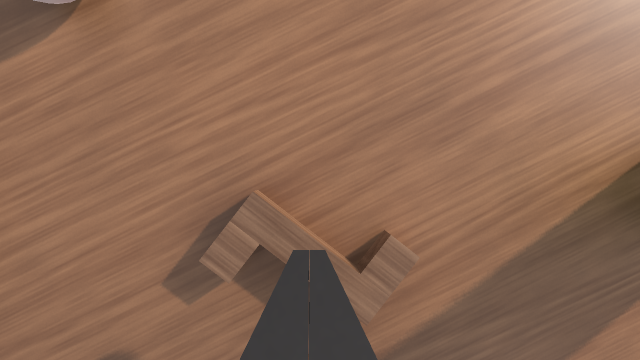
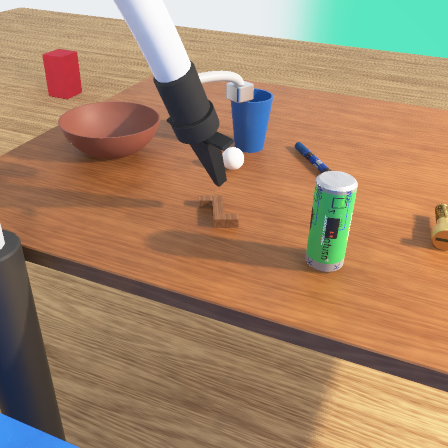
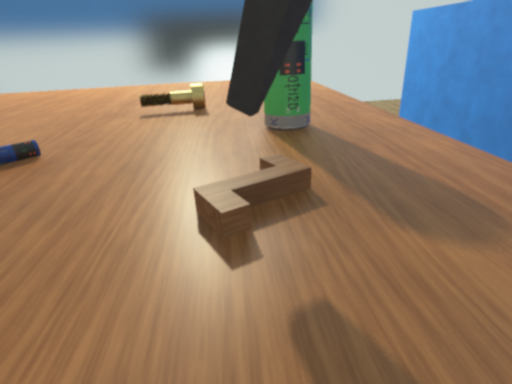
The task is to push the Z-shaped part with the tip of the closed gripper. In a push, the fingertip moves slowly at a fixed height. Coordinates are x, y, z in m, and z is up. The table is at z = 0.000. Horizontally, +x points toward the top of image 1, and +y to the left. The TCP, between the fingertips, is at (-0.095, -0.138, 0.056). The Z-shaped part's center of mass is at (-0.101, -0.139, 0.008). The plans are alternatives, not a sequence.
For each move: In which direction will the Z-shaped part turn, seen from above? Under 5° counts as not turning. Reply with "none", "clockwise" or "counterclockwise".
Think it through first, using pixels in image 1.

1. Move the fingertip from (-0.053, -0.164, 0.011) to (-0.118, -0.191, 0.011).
Center of mass: (310, 255)
Path: (366, 149) to (425, 293)
Looking along the push, its line passes 0.042 m left of the center of mass.
Pushing on the left turns it clockwise.
Answer: clockwise

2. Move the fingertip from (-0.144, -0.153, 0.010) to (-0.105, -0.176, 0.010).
Center of mass: (310, 255)
Path: (342, 349) to (391, 265)
Looking along the push, its line passes 0.034 m right of the center of mass.
Pushing on the right turns it counterclockwise.
Answer: counterclockwise

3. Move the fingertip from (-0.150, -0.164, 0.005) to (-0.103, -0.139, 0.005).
Center of mass: (310, 255)
Path: (362, 357) to (311, 258)
Looking along the push, its line passes 0.001 m left of the center of mass.
The fingertip meets that side 65° from head-on, so it slides along it, and the force ends up right of the center of mass.
That turns it counterclockwise.
Answer: counterclockwise

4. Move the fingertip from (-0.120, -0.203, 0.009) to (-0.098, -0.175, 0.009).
Center of mass: (310, 255)
Path: (448, 295) to (389, 249)
Looking along the push, its line passes 0.025 m right of the center of mass.
Pushing on the right turns it counterclockwise.
Answer: counterclockwise

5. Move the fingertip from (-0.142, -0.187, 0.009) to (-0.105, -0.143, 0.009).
Center of mass: (310, 255)
Path: (415, 343) to (319, 264)
The line of the push goes through the center of mass.
That leaves almost no lever to turn it.
Answer: none

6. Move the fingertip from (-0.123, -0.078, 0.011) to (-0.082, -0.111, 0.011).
Center of mass: (310, 255)
Path: (175, 307) to (248, 214)
Looking along the push, its line passes 0.034 m left of the center of mass.
Pushing on the left turns it clockwise.
Answer: clockwise
